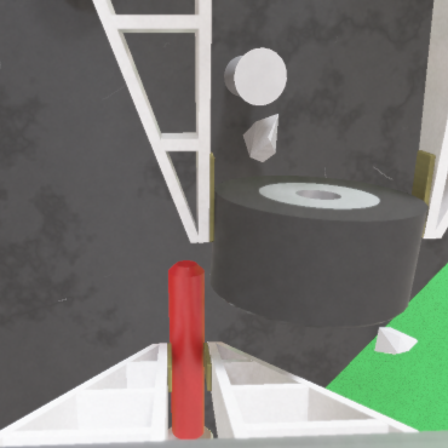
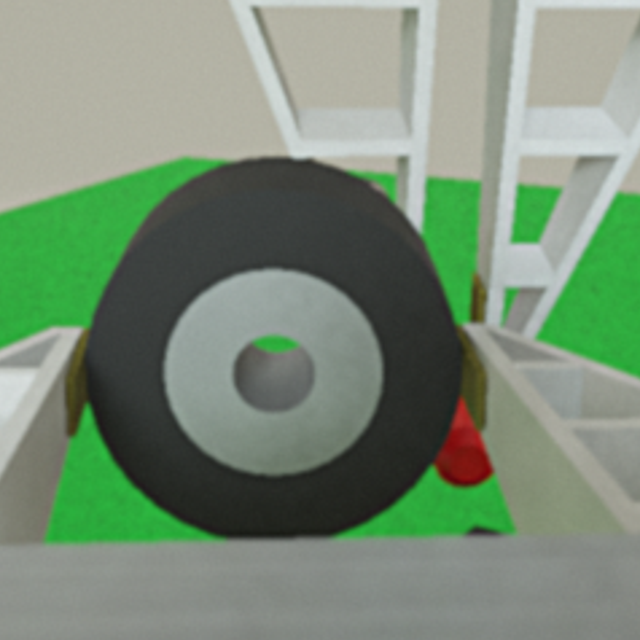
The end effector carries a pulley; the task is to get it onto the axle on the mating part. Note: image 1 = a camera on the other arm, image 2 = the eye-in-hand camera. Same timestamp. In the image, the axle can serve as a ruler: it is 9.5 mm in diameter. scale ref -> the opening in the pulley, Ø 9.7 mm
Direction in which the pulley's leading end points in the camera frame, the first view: [-0.05, 0.93, 0.38]
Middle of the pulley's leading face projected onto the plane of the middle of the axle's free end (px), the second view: (277, 314)
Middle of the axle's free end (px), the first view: (186, 263)
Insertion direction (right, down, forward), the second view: [-0.05, -0.24, 0.97]
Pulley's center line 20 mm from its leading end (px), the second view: (273, 370)
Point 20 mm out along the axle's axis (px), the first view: (185, 187)

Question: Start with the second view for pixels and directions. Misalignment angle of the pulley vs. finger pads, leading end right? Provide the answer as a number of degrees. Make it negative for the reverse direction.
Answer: +3
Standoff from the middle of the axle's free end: 1.2 mm

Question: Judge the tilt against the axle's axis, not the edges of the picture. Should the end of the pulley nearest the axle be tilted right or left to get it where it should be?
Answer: left
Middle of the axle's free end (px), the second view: (468, 463)
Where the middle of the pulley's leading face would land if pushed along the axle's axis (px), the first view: (306, 293)
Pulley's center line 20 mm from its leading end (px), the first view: (317, 201)
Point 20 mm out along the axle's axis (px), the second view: (497, 531)
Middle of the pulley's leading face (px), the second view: (277, 317)

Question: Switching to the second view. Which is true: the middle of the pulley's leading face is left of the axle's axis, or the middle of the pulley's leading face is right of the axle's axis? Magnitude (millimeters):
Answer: Left, 19.7 mm

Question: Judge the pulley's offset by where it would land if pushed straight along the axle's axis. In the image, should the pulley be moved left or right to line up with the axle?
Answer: Right
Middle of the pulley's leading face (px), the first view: (306, 288)

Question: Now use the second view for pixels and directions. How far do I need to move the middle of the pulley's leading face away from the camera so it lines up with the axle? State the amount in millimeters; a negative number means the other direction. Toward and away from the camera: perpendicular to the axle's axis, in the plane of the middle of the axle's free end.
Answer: +28.5

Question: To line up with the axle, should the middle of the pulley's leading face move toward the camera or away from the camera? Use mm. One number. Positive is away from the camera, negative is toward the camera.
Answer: +28.5
